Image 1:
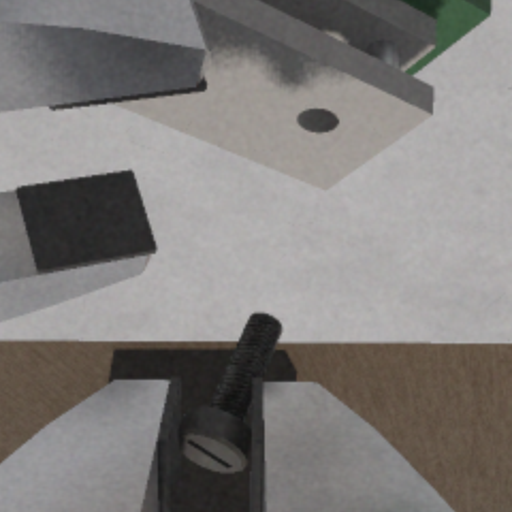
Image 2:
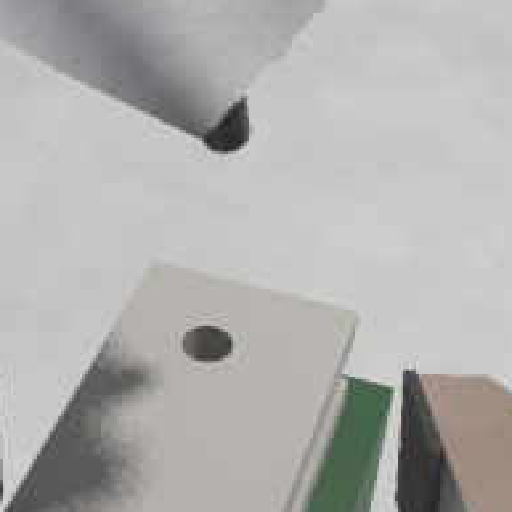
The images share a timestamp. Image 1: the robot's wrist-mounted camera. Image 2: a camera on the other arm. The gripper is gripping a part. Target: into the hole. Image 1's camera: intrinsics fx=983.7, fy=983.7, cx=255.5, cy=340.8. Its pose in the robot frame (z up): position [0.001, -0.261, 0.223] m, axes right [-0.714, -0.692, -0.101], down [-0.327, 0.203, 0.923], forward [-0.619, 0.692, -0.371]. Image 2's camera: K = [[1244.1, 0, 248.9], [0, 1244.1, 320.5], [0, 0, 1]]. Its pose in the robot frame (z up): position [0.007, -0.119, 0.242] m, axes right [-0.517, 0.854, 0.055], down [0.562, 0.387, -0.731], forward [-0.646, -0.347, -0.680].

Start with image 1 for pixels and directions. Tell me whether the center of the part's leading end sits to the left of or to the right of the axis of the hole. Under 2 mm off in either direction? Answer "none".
Left
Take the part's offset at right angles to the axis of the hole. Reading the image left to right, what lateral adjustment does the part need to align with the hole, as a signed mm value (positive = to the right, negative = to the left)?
+4 mm
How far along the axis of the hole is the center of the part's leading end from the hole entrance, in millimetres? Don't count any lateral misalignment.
33 mm
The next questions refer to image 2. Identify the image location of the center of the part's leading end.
[226, 134]
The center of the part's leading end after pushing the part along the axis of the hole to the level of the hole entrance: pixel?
[214, 369]
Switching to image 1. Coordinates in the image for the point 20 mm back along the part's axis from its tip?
[211, 447]
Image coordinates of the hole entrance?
[317, 120]
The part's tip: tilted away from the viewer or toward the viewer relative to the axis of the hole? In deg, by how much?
Away, 12°
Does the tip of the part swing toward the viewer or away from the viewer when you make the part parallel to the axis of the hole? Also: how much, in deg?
Toward, 12°
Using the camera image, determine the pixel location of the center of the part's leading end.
[266, 323]
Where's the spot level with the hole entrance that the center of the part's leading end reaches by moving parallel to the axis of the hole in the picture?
[288, 117]
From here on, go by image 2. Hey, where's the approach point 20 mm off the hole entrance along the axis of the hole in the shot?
[213, 210]
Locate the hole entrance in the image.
[207, 343]
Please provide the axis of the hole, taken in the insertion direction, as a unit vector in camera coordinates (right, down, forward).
[-0.05, 0.73, 0.68]
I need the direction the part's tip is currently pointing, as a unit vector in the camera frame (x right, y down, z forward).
[0.08, 0.51, 0.86]
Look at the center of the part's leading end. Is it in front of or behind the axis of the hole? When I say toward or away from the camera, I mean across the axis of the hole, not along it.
In front
